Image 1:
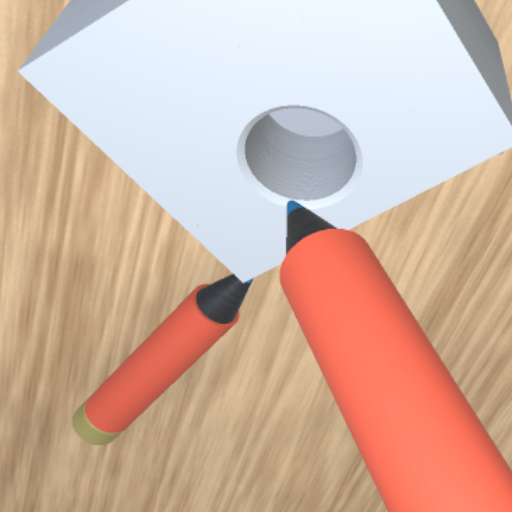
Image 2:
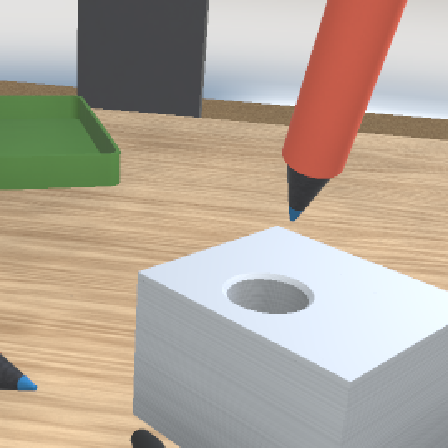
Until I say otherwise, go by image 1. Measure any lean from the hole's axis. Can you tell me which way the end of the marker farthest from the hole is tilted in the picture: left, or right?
Right

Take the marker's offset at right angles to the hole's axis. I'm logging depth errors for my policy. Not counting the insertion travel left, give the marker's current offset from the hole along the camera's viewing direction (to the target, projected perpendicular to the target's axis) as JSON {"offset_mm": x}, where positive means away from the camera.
{"offset_mm": -4.6}

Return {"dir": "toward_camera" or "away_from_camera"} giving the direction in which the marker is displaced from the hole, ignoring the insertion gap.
{"dir": "toward_camera"}
